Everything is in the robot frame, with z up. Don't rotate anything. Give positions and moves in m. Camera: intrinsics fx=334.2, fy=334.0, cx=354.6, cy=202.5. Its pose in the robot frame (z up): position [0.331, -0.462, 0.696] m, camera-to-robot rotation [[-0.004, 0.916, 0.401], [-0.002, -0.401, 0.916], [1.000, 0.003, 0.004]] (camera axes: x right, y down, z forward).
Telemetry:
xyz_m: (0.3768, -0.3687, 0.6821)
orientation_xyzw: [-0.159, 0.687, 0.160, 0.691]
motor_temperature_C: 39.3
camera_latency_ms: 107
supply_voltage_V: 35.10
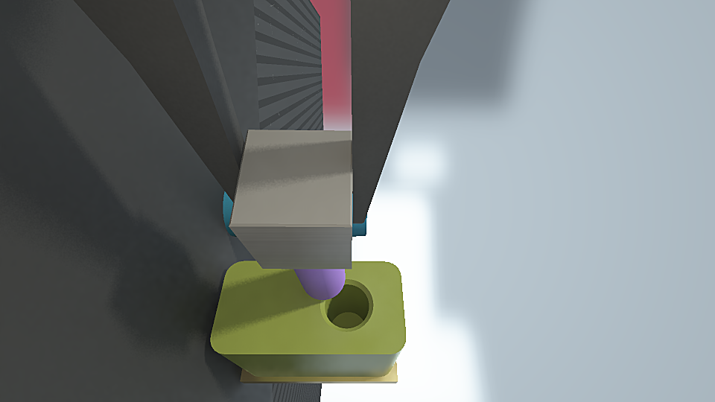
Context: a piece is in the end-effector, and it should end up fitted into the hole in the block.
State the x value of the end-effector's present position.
0.3768 m
